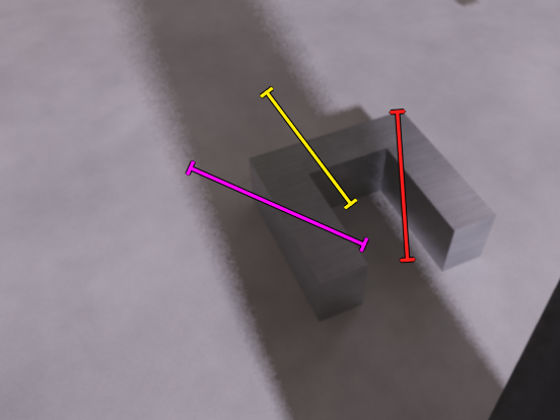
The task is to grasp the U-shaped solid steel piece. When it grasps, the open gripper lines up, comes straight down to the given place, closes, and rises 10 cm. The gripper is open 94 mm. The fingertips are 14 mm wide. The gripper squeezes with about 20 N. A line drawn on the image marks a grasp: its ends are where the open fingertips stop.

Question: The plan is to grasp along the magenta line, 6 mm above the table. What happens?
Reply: It's held firmly, and lifts cleanly.
